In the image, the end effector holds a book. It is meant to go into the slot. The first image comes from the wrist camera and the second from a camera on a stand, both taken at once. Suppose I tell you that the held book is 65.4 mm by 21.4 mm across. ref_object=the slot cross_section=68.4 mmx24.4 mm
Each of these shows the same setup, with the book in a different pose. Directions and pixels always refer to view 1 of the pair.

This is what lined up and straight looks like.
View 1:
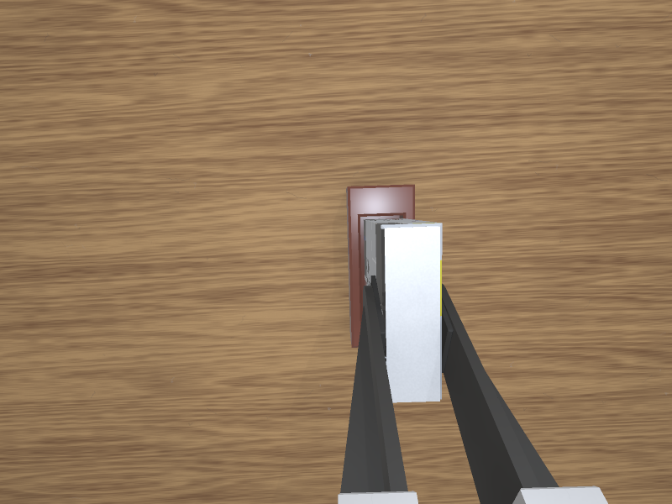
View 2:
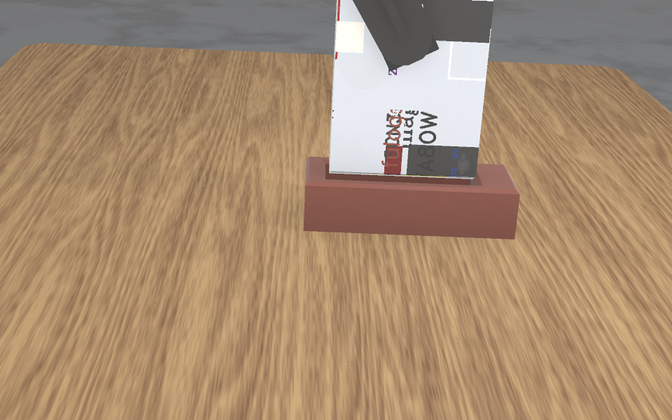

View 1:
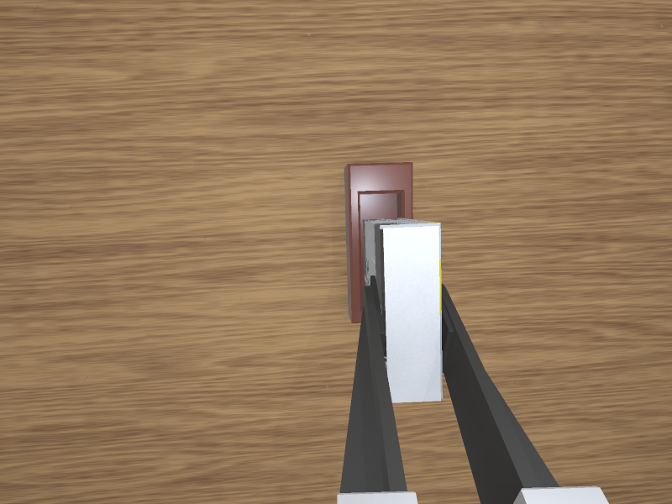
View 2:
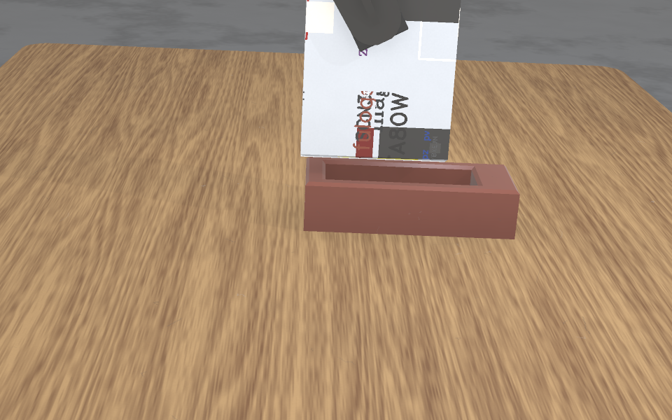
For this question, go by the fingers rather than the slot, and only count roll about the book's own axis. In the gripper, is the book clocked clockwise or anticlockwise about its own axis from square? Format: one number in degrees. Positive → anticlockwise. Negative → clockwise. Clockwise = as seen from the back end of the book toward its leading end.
1
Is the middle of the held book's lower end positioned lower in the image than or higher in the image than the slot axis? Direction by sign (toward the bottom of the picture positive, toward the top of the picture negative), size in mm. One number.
13.2
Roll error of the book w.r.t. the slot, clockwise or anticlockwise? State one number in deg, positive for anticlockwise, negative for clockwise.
1
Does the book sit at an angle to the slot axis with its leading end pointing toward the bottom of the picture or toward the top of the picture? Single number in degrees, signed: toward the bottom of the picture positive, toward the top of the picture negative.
0
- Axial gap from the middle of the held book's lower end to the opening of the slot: 8.0 mm

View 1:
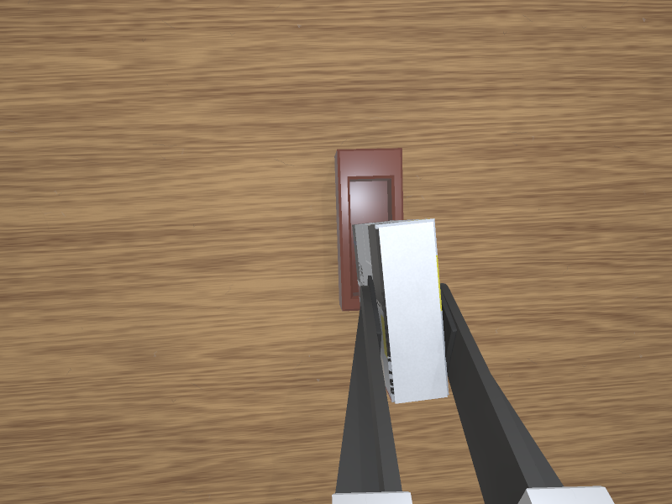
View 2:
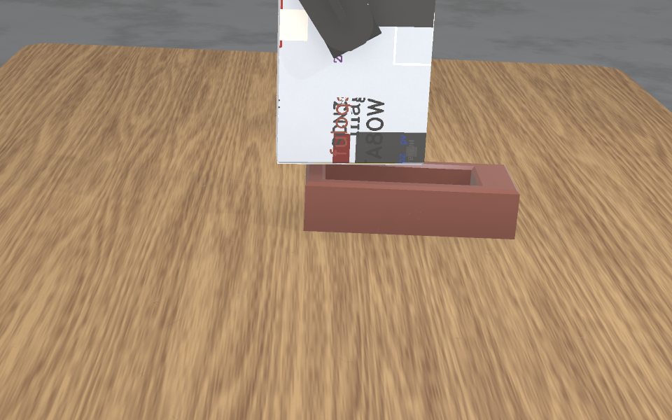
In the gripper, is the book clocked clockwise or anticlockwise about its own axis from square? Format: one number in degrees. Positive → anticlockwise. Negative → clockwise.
4
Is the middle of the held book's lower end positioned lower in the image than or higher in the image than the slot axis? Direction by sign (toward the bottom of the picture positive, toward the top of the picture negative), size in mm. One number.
23.9
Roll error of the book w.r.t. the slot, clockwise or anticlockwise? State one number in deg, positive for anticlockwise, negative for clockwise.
4
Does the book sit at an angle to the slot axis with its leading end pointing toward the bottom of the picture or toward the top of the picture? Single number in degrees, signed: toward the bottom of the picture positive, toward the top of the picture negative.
-1
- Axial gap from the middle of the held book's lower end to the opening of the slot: 6.1 mm
